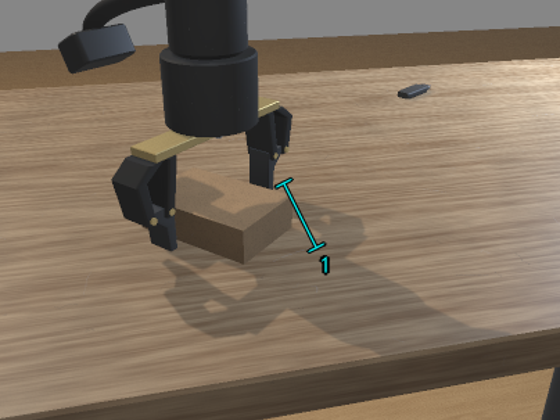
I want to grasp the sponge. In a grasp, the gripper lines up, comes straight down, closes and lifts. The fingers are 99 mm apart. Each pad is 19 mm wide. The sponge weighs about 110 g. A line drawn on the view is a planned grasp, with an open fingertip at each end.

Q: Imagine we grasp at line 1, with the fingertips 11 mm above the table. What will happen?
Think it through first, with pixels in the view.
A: Open fingertips: [283, 183] and [316, 247]
Way in: clear.
The fingers overlap it by 15 mm from their tips.
They meet a corner or a slope.
That's too steep for friction to hold.
Answer: It slips out as the fingers close.
